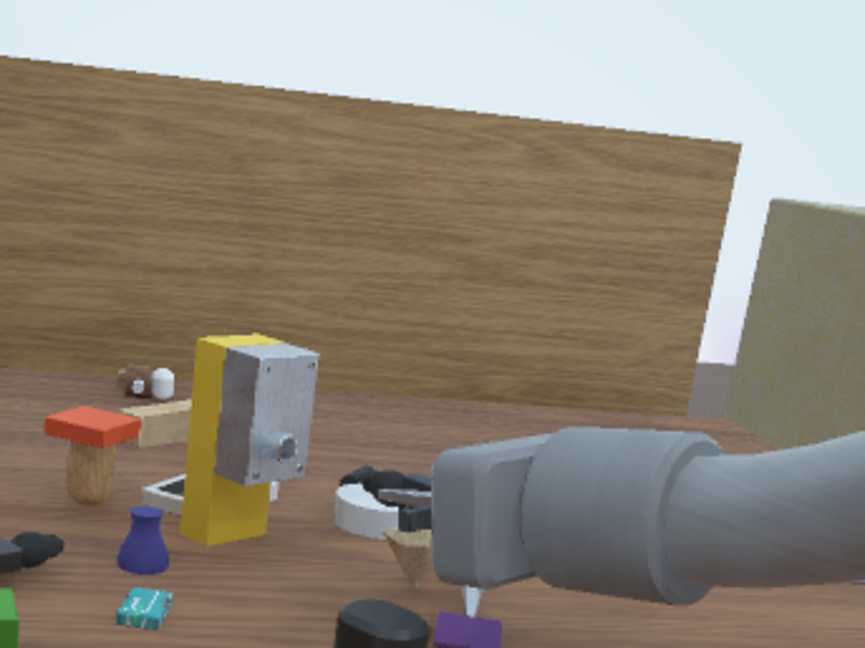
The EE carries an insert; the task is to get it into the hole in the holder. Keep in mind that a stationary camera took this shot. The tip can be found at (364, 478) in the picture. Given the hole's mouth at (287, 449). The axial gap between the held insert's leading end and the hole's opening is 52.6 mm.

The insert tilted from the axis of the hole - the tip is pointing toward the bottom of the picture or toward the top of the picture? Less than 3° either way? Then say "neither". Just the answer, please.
neither
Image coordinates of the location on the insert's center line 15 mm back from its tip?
(387, 487)
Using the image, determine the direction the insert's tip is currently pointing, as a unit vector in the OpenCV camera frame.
[-0.69, -0.30, 0.66]
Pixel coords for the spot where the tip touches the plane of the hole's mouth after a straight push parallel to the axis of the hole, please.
(287, 449)
